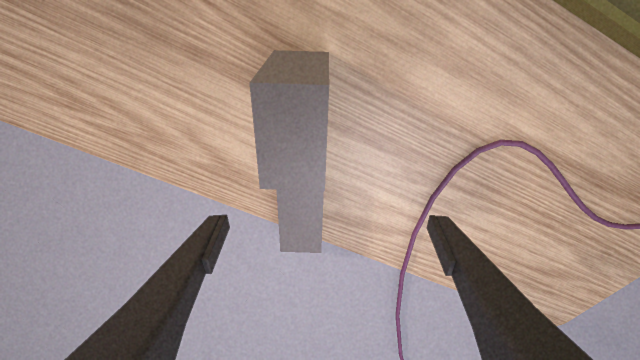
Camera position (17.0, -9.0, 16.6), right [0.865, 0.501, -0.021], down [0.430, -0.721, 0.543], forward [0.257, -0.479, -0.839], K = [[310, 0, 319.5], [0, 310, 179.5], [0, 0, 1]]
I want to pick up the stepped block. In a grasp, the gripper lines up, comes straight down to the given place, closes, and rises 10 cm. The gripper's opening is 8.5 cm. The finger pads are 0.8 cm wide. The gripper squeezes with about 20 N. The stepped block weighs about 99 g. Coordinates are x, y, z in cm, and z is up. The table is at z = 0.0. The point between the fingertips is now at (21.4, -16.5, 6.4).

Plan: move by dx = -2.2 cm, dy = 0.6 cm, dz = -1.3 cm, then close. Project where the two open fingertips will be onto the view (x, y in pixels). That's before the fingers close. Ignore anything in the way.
(195, 173) and (389, 173)

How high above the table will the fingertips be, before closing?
5.0 cm

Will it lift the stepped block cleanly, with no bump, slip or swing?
Yes
